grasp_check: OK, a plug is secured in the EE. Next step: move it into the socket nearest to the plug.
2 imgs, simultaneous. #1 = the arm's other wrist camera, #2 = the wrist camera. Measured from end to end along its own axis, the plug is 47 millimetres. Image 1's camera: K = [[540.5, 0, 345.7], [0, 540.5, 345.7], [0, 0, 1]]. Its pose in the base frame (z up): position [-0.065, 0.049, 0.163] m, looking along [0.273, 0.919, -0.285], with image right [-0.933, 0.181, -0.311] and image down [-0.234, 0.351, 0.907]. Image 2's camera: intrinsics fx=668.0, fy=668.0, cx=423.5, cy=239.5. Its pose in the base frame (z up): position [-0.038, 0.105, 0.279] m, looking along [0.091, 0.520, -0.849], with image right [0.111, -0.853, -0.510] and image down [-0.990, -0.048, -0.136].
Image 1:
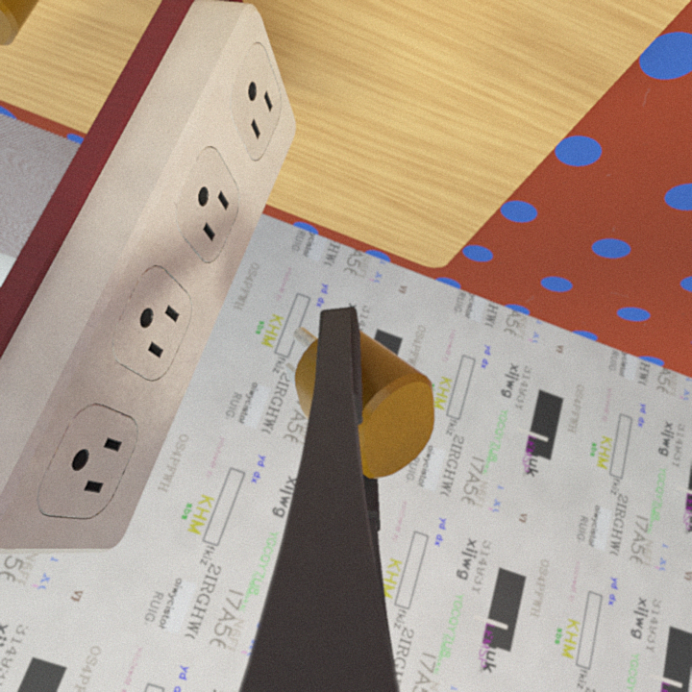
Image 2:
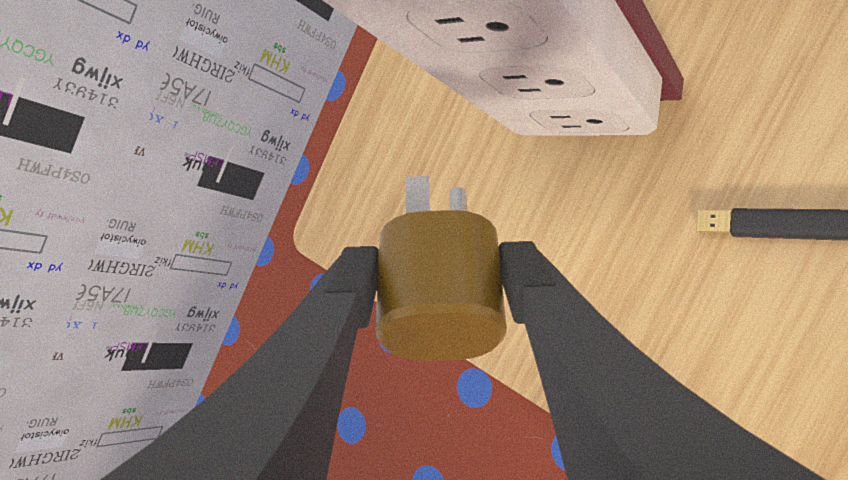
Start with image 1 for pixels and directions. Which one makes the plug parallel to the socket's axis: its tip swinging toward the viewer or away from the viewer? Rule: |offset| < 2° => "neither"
Toward
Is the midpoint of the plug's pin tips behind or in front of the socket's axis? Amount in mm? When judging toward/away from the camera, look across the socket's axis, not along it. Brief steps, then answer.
Image 1: tip at (302, 348), socket at (156, 325)
Image 2: tip at (436, 192), socket at (477, 28)
Let g be the gap along the axis, d the offset away from image 1's camera, and s the offset downward in image 1
s ≈ -4.9 mm
In image 1 it looks 42.8 mm out along the axis: 0.83 g + 0.55 d + 0.01 s = 42.8
In image 2 it looks -5.2 mm across the axis (right is positive): -0.72 d - 0.7 s = -5.2
Solving: g = 43.7 mm, d = 12.0 mm
Final answer: Behind, 12.0 mm
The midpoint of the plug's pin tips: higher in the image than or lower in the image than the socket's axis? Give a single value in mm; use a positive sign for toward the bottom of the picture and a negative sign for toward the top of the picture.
-4.9
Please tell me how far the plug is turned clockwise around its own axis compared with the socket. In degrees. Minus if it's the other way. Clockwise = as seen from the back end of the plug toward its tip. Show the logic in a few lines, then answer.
Across its tip, its midline runs from (283, 359) to (321, 338)
Matched to the socket, that would run from (287, 365) to (317, 331)
So it's rolled about 27° clockwise
Final answer: 27
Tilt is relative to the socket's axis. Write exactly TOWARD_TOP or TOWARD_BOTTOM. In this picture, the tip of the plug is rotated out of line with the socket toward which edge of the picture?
TOWARD_TOP
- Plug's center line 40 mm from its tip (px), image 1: (384, 417)
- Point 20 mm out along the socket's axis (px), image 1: (213, 341)
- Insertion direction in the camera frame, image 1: [-0.94, -0.24, 0.25]
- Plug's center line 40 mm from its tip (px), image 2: (440, 314)
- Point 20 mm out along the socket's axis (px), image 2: (467, 101)
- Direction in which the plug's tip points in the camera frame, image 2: [-0.01, -0.79, 0.62]
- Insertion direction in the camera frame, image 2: [0.14, -0.99, 0.08]
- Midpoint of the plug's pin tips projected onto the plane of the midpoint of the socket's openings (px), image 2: (457, 43)
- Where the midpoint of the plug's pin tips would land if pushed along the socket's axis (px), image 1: (181, 316)
